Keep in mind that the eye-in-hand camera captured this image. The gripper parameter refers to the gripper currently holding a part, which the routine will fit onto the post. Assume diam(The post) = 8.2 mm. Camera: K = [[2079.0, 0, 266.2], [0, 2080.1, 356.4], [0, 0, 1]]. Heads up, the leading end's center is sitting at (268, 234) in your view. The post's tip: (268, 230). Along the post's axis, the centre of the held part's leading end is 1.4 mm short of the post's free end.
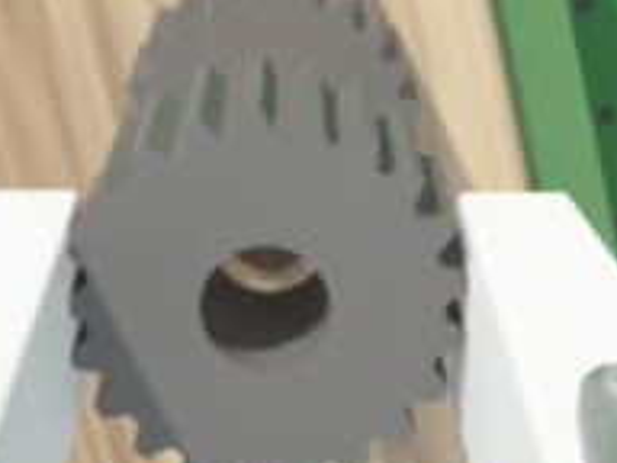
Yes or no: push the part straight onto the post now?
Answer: Yes. It's lined up and straight, so slide it straight on.
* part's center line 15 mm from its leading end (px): (265, 298)
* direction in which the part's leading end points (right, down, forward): [0.02, -0.33, 0.94]
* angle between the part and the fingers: 1 degree
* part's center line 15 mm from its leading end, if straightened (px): (267, 298)
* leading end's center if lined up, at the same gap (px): (268, 235)
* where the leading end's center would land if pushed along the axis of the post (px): (269, 229)
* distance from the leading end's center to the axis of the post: 0 mm
